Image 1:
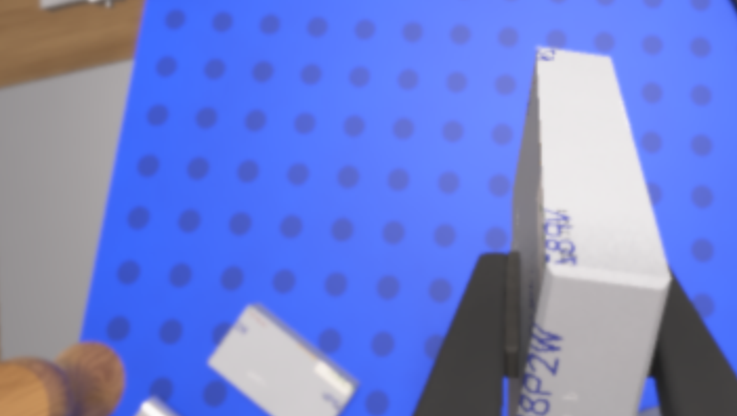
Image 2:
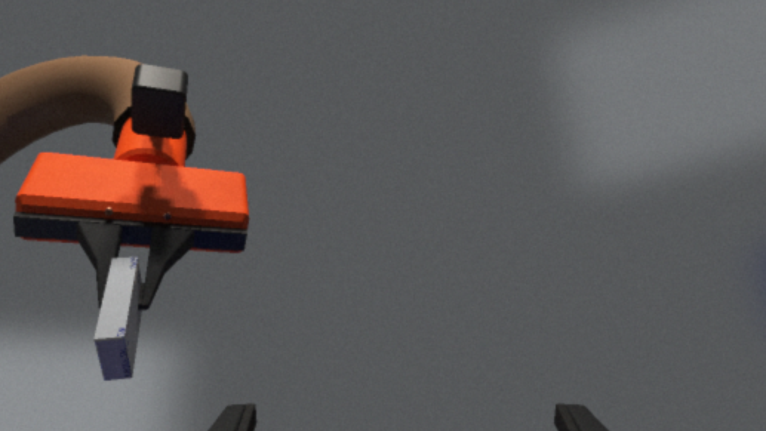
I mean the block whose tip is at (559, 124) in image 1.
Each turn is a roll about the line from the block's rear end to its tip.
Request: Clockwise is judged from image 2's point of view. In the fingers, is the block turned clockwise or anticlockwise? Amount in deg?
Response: Anticlockwise, 9°
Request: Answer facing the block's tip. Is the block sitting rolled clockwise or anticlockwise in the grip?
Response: Anticlockwise
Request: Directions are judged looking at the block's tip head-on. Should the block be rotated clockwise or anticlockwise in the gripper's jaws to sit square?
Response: Clockwise
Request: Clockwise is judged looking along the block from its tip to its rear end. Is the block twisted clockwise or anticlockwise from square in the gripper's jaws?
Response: Anticlockwise
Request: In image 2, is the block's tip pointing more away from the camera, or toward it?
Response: Toward
